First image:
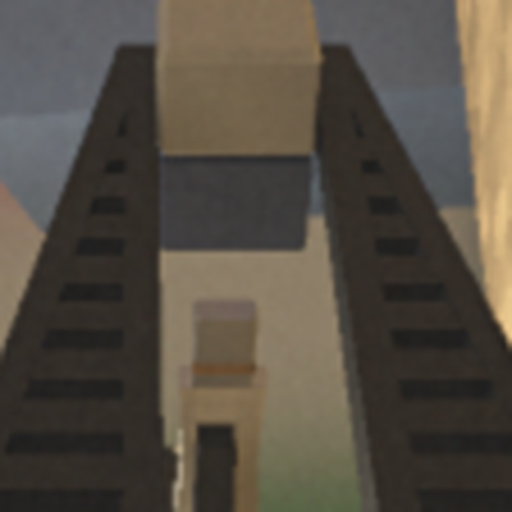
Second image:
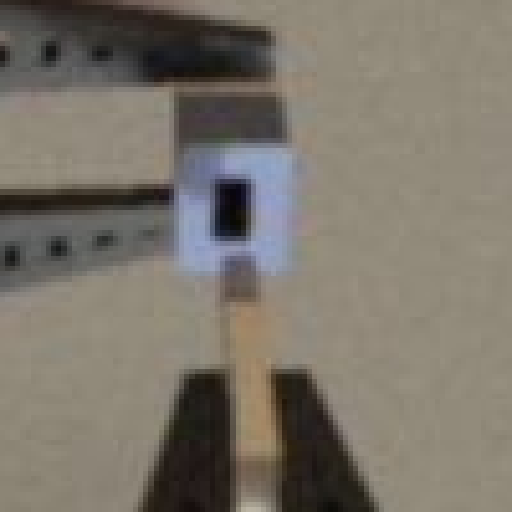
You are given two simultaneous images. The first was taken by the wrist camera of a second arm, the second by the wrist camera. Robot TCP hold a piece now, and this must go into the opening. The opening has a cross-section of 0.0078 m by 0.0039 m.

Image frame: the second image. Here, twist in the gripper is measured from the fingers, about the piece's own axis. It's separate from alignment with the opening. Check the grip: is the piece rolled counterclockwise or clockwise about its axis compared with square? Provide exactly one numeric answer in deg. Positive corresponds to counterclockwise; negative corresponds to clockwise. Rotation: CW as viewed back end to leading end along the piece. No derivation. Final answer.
0

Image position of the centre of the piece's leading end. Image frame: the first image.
[225, 308]

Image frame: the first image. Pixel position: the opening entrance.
[229, 214]

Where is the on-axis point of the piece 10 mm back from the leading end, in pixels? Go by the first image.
[222, 371]

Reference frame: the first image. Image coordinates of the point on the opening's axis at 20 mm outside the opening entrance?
[223, 347]

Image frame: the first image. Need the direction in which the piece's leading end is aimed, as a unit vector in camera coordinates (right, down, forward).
[0.00, -0.83, -0.56]

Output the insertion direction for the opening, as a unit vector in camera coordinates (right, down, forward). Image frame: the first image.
[0.00, -0.83, -0.56]

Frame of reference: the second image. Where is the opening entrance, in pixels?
[232, 210]

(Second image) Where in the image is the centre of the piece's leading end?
[238, 283]

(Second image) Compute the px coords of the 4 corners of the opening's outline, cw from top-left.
[215, 179], [251, 179], [248, 240], [213, 240]

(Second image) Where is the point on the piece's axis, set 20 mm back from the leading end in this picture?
[248, 405]

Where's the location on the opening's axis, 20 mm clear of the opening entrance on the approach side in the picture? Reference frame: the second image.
[240, 318]

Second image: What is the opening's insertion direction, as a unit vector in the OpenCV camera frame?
[-0.01, -0.60, 0.80]

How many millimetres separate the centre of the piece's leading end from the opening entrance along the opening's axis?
14 mm

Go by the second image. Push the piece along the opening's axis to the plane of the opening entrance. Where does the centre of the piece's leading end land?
[232, 210]

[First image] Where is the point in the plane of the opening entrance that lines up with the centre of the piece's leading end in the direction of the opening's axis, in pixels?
[229, 214]
